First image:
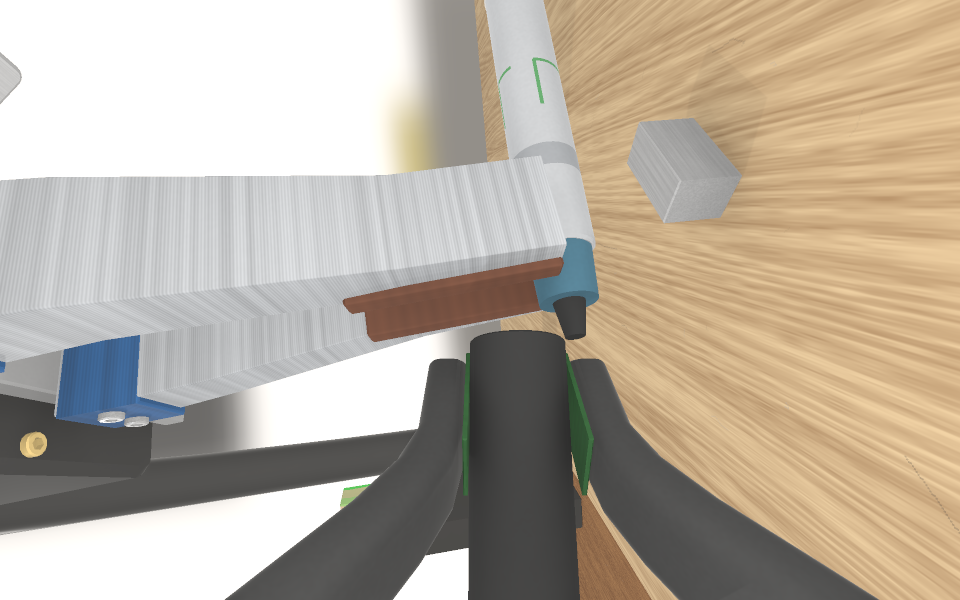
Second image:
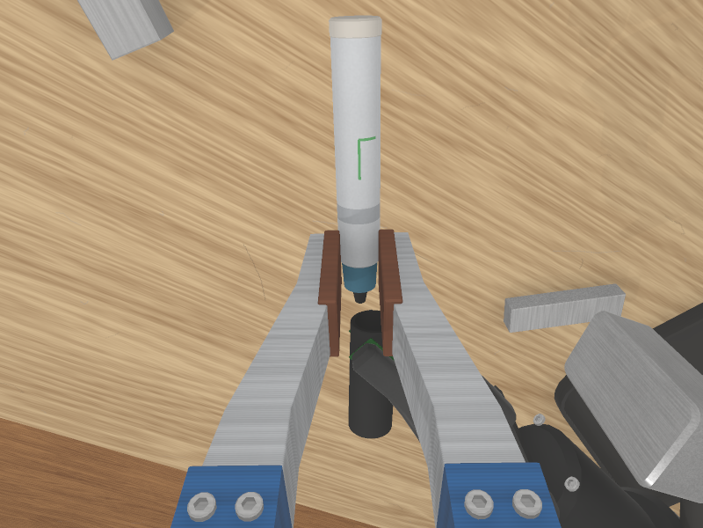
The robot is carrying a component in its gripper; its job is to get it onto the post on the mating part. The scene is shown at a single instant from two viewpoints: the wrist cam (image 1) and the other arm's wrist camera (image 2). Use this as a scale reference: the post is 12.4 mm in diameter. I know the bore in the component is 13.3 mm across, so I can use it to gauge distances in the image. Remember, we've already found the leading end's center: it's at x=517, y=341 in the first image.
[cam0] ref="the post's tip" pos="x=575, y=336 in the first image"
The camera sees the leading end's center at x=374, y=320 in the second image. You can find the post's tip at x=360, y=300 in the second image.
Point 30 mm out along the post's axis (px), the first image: x=608, y=515
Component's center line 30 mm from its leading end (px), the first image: x=522, y=533
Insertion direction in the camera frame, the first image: [-0.11, -0.93, 0.36]
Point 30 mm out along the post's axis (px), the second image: x=361, y=365
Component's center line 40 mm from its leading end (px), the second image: x=370, y=415
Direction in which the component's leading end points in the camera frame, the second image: [0.02, -0.92, -0.39]
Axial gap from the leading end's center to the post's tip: 1.0 mm
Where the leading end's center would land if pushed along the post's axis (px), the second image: x=374, y=318
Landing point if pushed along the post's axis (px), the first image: x=516, y=335
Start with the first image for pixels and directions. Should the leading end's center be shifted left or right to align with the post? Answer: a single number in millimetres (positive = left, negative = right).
-10.3
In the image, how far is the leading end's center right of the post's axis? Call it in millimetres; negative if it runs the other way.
-10.3
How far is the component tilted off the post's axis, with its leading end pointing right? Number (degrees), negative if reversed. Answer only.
6
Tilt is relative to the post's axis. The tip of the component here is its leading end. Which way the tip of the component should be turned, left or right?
It should be turned to the left.
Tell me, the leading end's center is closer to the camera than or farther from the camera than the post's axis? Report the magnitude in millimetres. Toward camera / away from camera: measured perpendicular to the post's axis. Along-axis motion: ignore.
Closer, 6.4 mm
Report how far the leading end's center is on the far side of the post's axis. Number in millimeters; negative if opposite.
-6.4
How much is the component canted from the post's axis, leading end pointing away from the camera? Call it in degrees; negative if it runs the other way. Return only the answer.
-1
